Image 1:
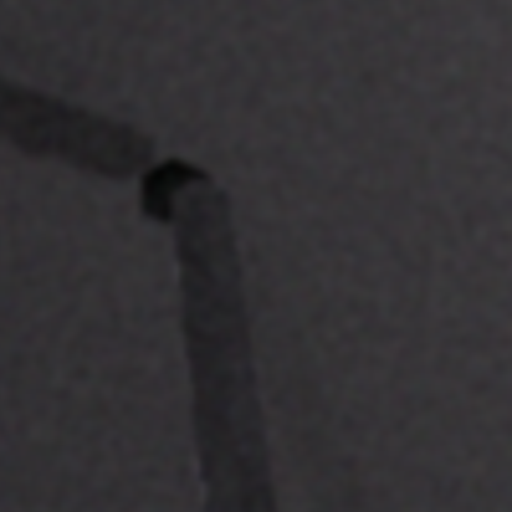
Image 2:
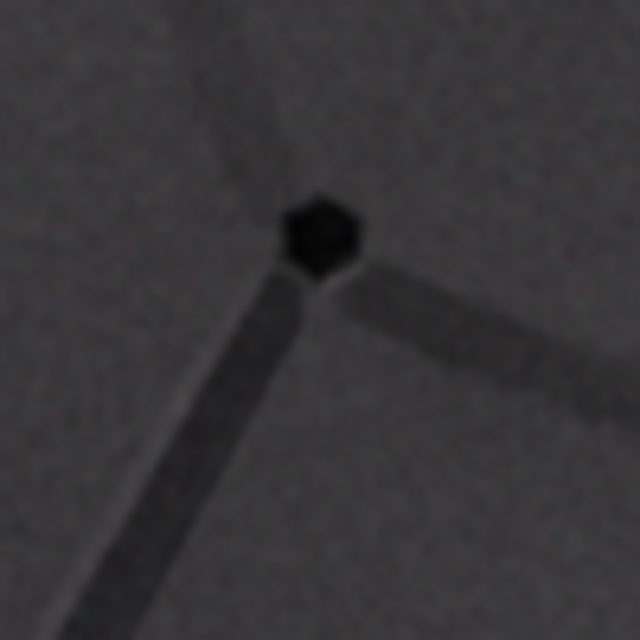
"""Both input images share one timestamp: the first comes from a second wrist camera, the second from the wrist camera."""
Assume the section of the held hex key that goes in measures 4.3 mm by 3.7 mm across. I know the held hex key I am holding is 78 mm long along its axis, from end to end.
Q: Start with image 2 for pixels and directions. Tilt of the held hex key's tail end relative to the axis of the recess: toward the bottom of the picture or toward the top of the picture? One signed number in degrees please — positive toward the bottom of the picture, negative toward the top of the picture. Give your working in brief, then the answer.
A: Leading end at (273, 300)
30 mm back along its center line: (141, 533)
If it were straight, that would be at (147, 485)
The difference has a component of 48.9 px toward the bottom of the picture
At about 19.95 px/mm, that's 48.9 / 19.95 = 2.5 mm
Its tail end leans asin(2.5 / 30) = 5° that way, so its leading end points toward the top of the picture
So: +5
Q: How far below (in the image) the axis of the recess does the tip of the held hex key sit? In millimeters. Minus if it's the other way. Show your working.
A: Leading end at (273, 300), recess at (321, 241)
Gap along the axis ≈ 5.9 mm
Pushed straight in, it lands at (293, 270)
Its miss has a component of 28.2 px toward the bottom of the picture
Scale that way ≈ 16.9 px/mm
Offset = 28.2 / 16.9 = 1.7 mm
So: +1.7
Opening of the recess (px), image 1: (172, 195)
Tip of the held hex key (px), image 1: (199, 207)
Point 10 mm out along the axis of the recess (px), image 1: (177, 258)
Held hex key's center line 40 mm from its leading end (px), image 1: (231, 455)
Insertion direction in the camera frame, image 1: [-0.04, -0.50, 0.86]
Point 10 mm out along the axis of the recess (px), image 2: (286, 293)
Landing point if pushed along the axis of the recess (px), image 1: (196, 171)
